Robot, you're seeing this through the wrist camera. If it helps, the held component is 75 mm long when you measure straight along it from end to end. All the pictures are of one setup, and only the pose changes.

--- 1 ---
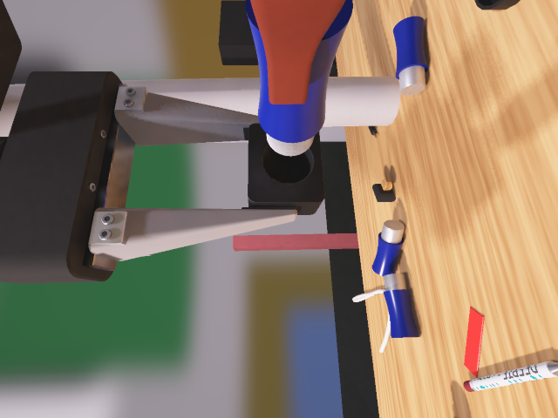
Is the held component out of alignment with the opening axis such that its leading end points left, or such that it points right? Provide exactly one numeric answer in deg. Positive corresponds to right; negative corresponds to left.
+4
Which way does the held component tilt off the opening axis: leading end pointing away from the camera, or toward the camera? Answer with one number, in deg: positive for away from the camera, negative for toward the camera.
+2
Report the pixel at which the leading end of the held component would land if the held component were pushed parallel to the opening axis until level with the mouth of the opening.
[287, 148]
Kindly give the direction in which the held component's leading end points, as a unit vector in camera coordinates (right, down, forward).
[0.00, 0.31, 0.95]

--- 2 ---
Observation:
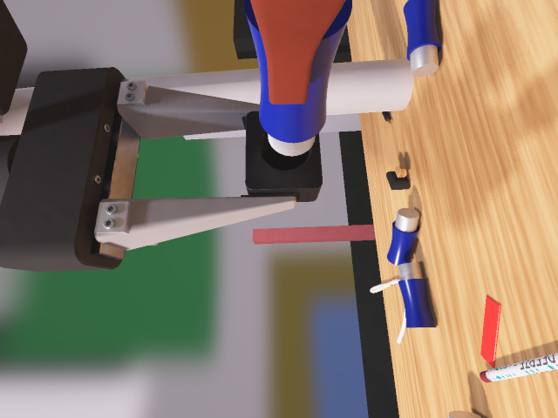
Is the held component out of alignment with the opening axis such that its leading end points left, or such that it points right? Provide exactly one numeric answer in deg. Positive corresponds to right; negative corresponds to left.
+1
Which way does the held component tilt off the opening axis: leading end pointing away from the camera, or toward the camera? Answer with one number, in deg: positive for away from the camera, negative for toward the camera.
0
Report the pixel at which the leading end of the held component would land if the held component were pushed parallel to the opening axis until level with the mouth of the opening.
[290, 145]
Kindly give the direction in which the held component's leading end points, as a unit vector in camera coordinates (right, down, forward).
[0.01, 0.31, 0.95]
